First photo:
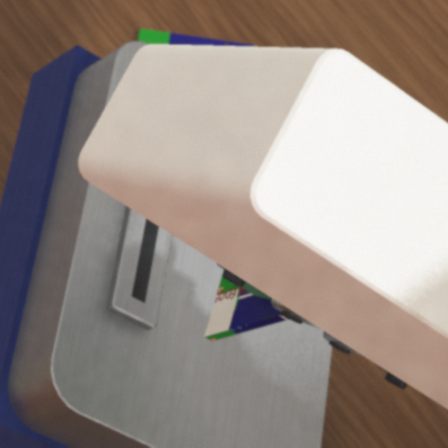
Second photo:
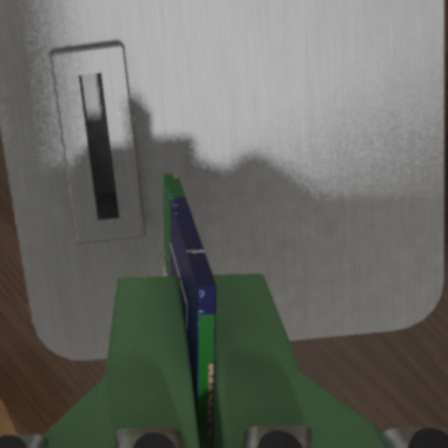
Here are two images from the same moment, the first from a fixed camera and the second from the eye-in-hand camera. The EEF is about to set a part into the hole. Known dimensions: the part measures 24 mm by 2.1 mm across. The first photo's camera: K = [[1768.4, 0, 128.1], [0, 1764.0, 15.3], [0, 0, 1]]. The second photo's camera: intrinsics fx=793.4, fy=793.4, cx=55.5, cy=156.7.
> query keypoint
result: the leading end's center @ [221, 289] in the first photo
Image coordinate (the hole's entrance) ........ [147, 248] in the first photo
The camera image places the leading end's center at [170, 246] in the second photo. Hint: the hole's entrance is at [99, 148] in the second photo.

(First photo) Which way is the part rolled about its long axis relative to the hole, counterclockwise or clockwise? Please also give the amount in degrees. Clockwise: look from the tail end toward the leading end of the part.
clockwise, 5 degrees

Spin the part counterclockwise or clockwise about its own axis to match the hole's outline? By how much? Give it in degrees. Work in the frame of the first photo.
counterclockwise, 5 degrees
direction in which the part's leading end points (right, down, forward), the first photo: [-0.60, 0.32, 0.73]
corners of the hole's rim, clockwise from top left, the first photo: [150, 195], [163, 202], [145, 303], [131, 296]
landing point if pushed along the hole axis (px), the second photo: [161, 206]

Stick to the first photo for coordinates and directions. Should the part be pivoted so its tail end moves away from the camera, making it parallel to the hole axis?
yes

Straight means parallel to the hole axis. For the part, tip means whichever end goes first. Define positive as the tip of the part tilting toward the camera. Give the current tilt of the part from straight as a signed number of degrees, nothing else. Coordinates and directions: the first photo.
-2
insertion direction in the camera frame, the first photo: [-0.59, 0.39, 0.71]
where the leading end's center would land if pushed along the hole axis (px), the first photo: [172, 311]

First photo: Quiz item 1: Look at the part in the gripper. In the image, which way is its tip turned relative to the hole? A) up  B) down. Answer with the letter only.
A

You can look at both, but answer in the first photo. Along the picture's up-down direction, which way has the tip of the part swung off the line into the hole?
Upward
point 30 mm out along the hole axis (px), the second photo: [100, 213]
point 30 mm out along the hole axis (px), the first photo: [233, 206]

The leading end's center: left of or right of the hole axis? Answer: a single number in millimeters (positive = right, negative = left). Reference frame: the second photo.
9.2

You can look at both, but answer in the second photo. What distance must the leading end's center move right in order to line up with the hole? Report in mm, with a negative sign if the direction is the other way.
-9.2
